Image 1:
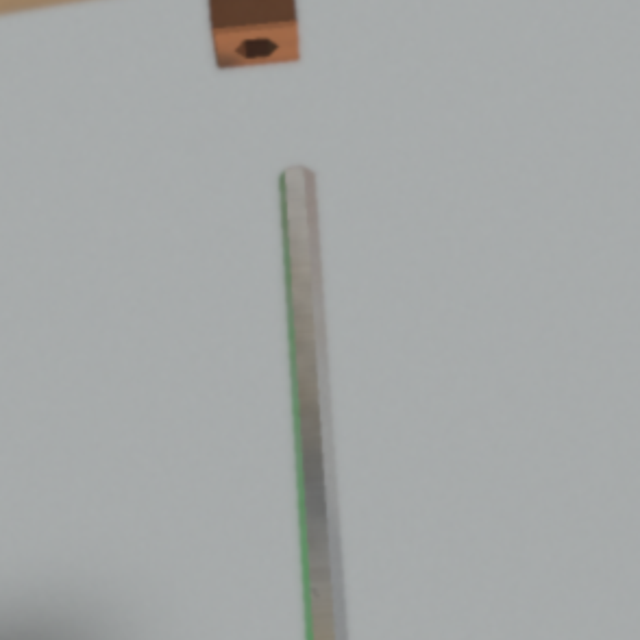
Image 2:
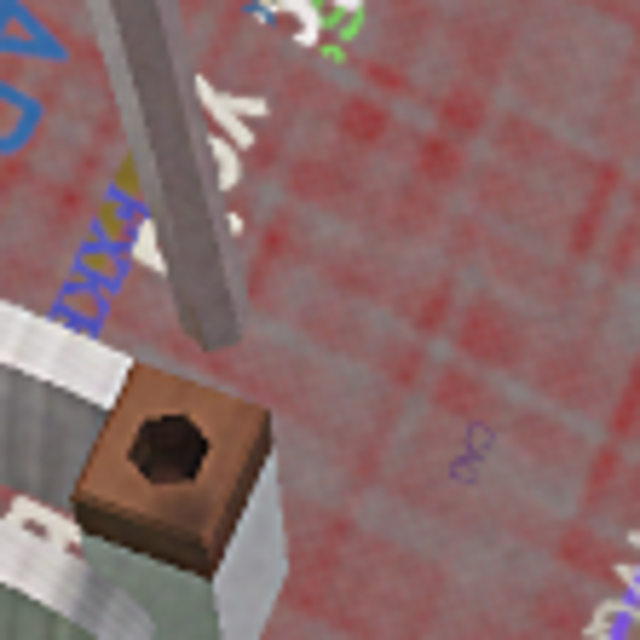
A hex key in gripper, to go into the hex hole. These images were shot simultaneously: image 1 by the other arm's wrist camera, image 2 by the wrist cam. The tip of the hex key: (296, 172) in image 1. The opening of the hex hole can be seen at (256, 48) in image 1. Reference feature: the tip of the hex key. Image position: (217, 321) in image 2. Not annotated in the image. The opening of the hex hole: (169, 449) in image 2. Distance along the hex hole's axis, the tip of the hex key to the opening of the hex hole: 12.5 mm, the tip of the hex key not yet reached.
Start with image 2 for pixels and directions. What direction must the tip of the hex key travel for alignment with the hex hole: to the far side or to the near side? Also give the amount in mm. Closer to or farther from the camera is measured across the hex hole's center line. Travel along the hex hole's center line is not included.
Near side, 1 mm

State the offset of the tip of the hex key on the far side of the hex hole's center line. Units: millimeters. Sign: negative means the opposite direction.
+1

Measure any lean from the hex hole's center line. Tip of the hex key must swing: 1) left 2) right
1

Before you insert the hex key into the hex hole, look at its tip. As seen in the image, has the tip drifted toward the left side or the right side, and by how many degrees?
The right side, 3 degrees
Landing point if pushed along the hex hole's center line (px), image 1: (284, 57)

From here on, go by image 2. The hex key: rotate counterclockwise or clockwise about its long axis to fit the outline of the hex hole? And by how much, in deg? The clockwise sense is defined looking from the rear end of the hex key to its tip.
Clockwise, 8 degrees
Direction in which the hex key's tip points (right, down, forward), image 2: [0.17, 0.34, 0.93]
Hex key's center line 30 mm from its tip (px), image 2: (142, 38)
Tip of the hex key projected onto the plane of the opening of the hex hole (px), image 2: (231, 421)
